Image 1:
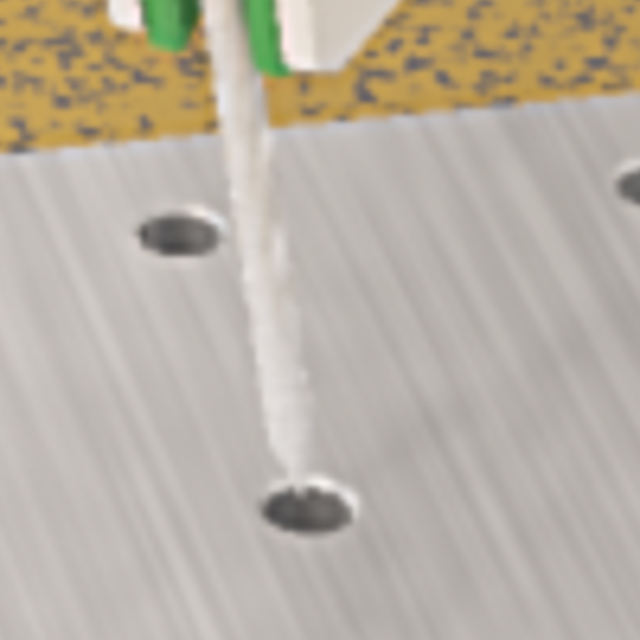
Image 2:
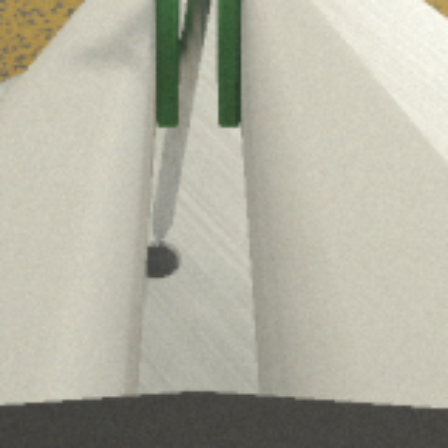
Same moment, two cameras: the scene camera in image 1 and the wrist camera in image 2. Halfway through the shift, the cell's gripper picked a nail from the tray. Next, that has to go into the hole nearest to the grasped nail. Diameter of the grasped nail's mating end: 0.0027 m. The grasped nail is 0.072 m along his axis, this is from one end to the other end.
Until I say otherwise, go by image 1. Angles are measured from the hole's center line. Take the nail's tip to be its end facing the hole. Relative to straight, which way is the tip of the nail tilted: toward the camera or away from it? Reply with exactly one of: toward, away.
away

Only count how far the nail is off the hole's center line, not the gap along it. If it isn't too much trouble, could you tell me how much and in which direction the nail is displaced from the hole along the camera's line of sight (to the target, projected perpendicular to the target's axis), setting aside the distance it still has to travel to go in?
1 mm toward the camera

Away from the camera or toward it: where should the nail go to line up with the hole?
Away from it

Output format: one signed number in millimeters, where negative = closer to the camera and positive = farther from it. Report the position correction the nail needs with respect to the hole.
1

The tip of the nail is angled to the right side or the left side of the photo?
It is angled to the right side.

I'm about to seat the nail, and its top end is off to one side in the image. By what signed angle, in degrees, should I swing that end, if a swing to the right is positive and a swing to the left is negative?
9°
